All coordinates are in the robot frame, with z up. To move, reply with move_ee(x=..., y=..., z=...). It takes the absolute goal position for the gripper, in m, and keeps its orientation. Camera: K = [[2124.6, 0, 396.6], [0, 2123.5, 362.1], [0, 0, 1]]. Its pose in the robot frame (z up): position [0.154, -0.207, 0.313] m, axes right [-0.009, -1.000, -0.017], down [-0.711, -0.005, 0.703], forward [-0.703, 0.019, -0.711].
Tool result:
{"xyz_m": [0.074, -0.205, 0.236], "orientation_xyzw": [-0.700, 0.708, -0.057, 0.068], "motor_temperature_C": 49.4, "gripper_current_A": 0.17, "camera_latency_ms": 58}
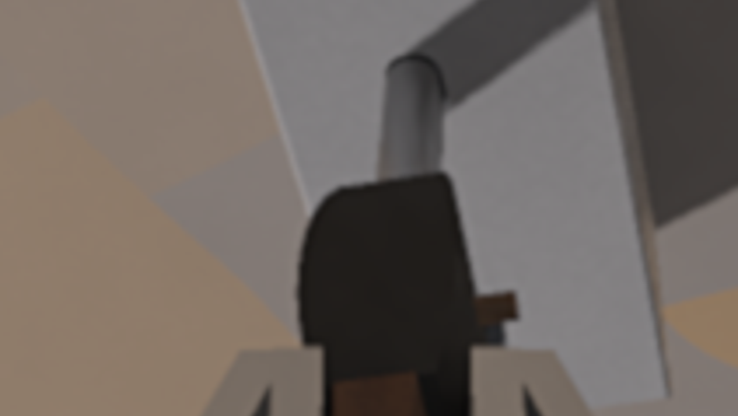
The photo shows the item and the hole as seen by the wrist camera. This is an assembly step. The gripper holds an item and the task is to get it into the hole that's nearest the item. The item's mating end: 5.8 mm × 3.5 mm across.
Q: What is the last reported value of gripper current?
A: 0.17 A
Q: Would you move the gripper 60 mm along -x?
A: move_ee(x=0.014, y=-0.205, z=0.236)
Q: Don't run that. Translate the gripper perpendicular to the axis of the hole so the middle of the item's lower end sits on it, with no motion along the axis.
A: move_ee(x=0.074, y=-0.205, z=0.236)
